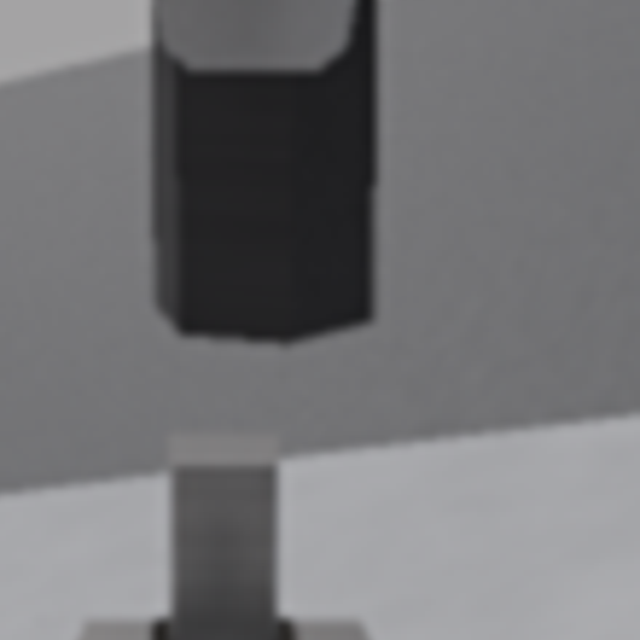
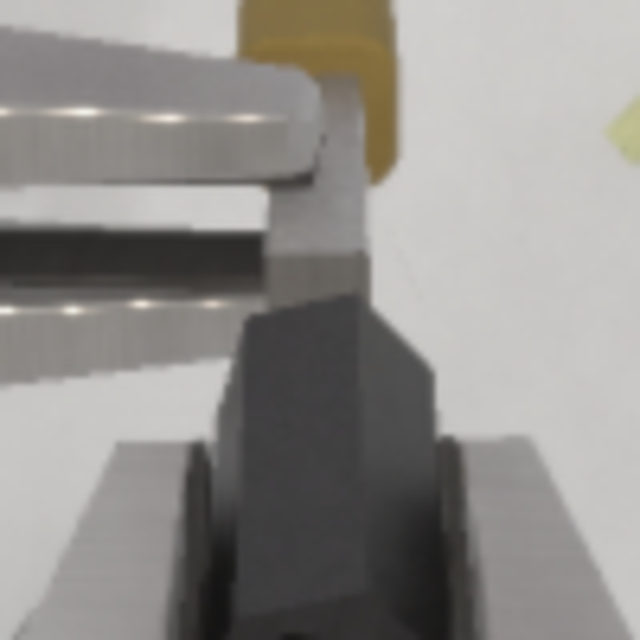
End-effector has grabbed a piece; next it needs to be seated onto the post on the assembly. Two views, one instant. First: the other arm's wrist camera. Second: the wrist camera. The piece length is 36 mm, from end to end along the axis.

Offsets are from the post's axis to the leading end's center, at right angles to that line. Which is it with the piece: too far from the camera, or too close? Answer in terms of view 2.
Too far from the camera, 2.2 mm.
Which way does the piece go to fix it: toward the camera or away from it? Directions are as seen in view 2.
Toward the camera, 2.2 mm.
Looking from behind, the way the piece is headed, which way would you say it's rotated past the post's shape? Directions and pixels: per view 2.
Clockwise.
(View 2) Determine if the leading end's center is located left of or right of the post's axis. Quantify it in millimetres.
right, 0.3 mm
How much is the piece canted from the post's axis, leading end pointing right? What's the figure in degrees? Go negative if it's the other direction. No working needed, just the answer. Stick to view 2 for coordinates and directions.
0
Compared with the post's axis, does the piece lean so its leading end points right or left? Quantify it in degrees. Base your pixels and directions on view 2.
0°
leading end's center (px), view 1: (262, 316)
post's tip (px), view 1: (223, 449)
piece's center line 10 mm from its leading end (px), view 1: (263, 145)
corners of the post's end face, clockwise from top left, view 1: (169, 432), (277, 432), (279, 466), (167, 466)
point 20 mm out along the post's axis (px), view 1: (223, 108)
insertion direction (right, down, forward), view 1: [0.00, 0.92, 0.40]
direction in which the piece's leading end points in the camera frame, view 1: [0.00, 0.92, 0.40]
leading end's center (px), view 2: (324, 387)
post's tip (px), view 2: (318, 299)
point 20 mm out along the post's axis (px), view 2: (319, 446)
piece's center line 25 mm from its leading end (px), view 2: (326, 595)
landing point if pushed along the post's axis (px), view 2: (323, 332)
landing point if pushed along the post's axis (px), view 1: (262, 447)
